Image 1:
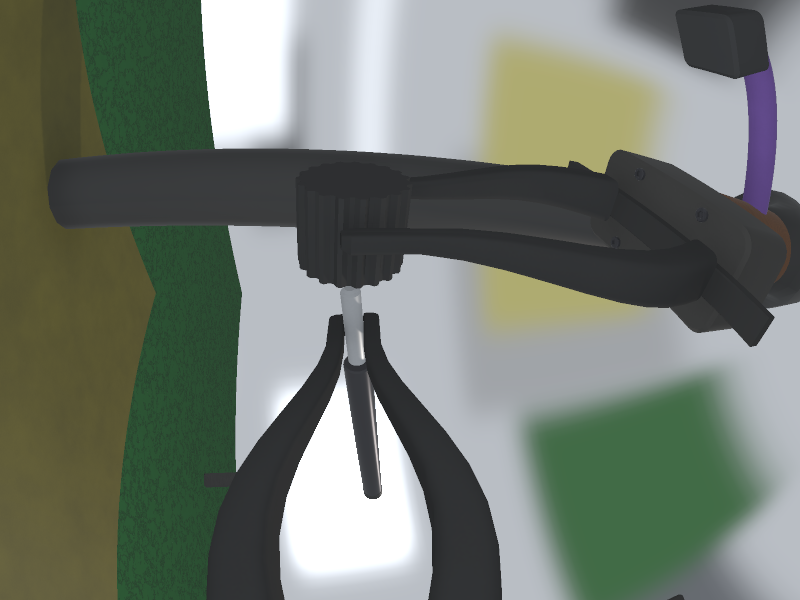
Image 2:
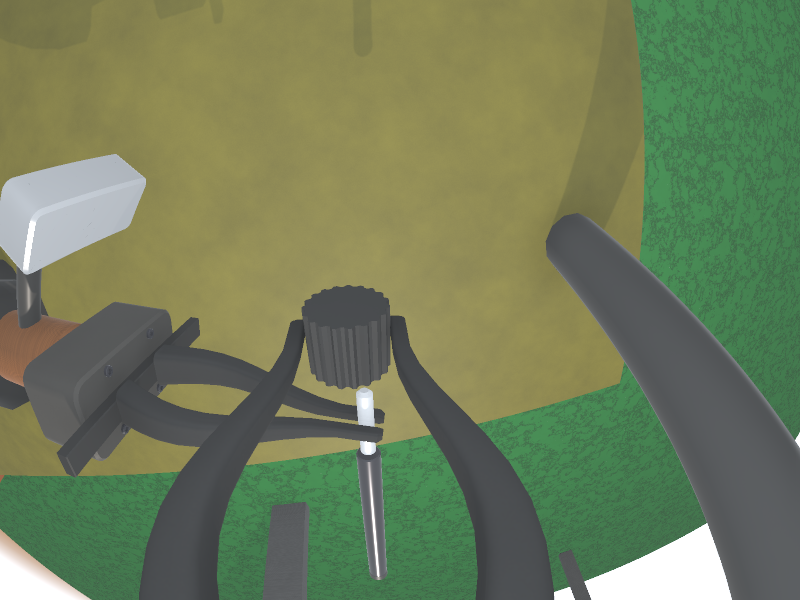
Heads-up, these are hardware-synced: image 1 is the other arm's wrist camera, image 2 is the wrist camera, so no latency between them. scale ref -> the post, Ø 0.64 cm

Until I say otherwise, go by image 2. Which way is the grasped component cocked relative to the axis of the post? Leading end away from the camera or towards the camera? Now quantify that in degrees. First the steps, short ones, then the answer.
Leading end at [350, 362]
20 mm back along its center line: [346, 314]
If it were straight, that would be at [346, 311]
The difference has a component of 2.7 px towards the camera
At about 1.23 px/mm, that's 2.7 / 1.23 = 2.2 mm
Its rear end leans asin(2.2 / 20) = 6° that way, so its leading end points away from the camera
Answer: away, 6°
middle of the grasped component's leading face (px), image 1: [350, 258]
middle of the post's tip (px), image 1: [350, 287]
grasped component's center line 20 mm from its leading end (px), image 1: [353, 191]
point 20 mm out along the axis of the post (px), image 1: [344, 229]
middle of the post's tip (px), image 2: [364, 390]
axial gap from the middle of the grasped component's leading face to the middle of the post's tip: 12.9 mm
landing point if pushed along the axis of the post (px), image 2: [352, 391]
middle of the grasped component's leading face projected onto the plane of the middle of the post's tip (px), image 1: [353, 295]
